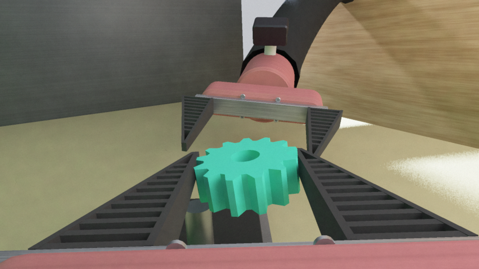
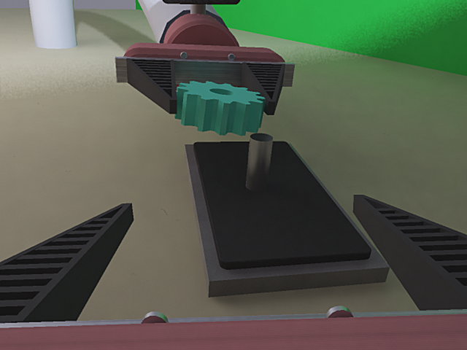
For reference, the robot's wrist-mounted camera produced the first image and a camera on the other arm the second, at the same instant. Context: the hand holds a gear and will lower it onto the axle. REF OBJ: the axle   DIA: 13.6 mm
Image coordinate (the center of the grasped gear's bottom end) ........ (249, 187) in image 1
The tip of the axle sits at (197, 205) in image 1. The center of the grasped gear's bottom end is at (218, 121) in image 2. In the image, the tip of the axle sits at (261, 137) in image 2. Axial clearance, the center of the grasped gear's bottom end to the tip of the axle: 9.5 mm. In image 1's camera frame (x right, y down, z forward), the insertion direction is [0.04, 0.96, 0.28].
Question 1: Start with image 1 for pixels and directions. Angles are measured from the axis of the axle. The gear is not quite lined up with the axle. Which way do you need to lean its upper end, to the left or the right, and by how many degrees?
To the right, 5°
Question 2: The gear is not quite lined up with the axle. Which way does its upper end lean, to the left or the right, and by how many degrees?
To the left, 5°
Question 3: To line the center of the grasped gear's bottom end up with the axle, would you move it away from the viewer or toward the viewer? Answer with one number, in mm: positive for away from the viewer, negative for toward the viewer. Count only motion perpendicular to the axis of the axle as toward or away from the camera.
3.0
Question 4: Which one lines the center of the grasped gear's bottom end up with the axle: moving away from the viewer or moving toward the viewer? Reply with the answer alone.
away
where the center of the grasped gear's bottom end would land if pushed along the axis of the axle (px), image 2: (217, 136)
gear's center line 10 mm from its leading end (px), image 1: (246, 168)
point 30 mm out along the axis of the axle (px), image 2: (266, 86)
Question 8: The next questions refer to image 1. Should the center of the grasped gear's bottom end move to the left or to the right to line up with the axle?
left
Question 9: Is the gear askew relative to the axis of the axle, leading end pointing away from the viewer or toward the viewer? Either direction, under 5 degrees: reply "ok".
ok
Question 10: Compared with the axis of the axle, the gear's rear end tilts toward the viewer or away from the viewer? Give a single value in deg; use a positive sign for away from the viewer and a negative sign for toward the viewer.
-1
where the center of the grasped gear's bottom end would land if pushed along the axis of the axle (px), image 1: (250, 204)
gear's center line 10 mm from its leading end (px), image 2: (220, 103)
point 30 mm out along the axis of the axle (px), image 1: (192, 149)
